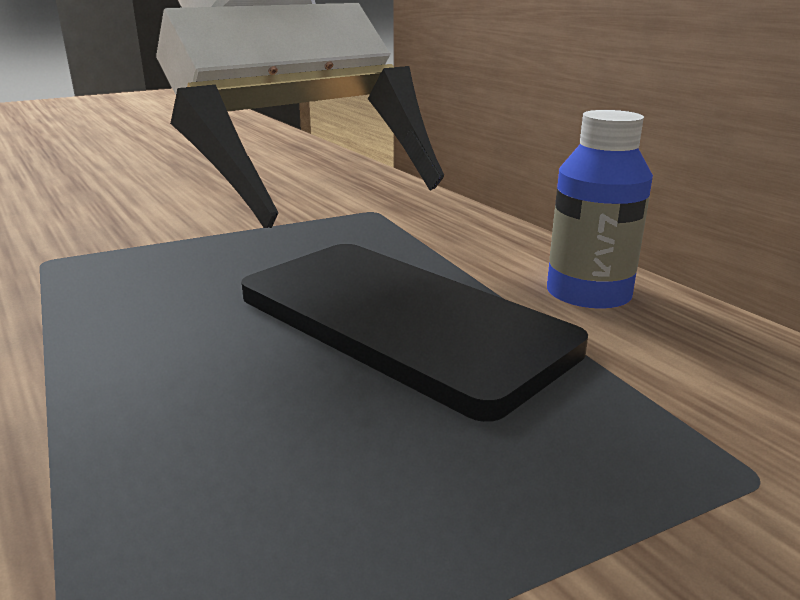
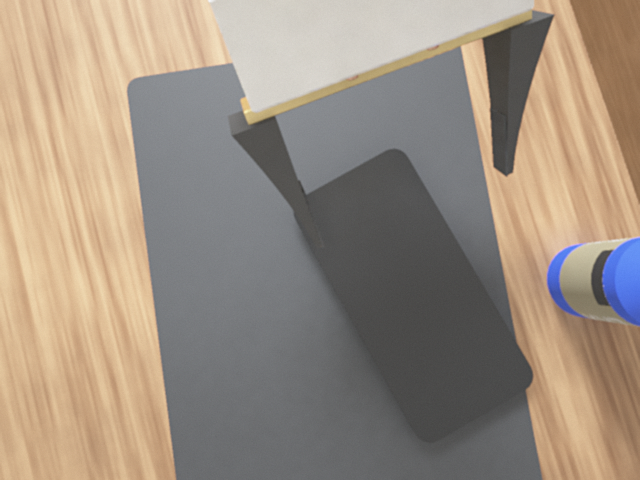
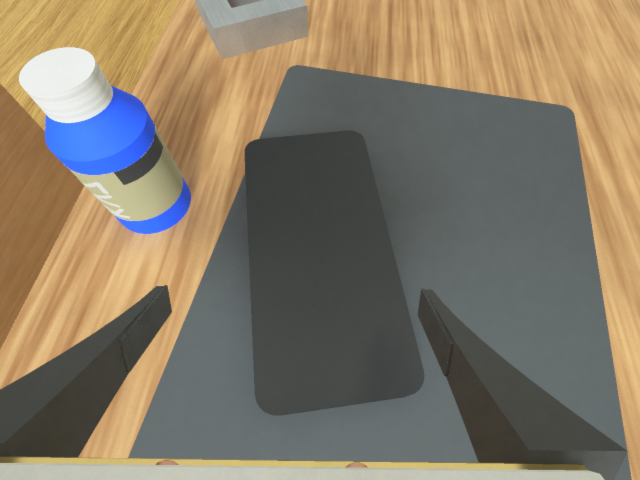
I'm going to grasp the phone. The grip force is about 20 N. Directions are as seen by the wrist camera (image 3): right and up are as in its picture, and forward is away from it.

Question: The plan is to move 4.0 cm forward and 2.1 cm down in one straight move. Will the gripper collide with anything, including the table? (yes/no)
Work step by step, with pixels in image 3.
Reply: Path of the gripper's tip: [294, 300] to [299, 328]
Height above the table: 4.8 cm to 0.3 cm
After 3.5 cm, a finger hits the phone at [401, 334].
Answer: yes

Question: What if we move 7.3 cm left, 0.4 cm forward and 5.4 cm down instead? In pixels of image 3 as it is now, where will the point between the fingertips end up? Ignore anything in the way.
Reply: [117, 430]

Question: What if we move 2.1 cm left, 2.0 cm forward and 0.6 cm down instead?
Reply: [251, 306]

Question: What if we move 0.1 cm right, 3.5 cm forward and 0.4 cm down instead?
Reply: [302, 296]

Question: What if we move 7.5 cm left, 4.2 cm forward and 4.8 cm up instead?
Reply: [155, 193]

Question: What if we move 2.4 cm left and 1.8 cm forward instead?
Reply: [243, 293]

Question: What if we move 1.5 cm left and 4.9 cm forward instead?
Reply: [273, 284]

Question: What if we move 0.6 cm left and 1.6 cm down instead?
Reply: [278, 341]

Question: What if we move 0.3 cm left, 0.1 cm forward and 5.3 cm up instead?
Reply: [287, 166]
